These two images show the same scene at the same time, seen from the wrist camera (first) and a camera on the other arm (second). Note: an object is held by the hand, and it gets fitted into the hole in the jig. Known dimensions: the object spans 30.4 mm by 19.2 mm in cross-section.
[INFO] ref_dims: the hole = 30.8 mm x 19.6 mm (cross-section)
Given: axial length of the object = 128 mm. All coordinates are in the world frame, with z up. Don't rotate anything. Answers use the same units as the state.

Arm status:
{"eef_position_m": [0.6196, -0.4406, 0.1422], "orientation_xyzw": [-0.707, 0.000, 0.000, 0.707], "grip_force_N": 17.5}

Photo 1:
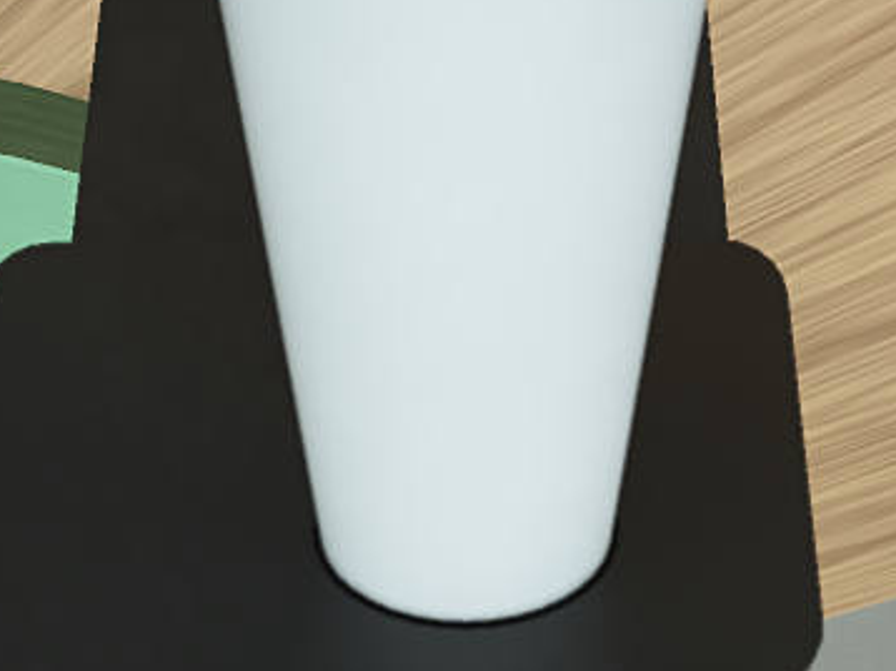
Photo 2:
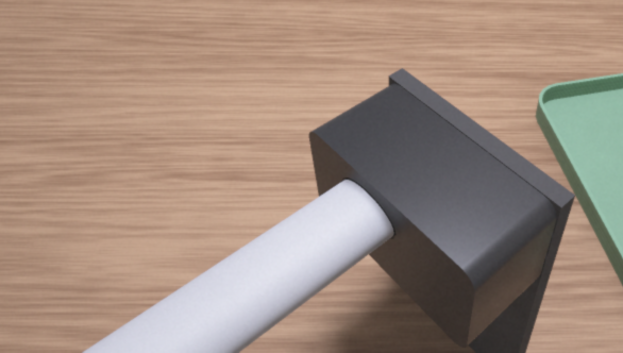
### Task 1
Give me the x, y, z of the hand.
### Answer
[0.6196, -0.4406, 0.1422]
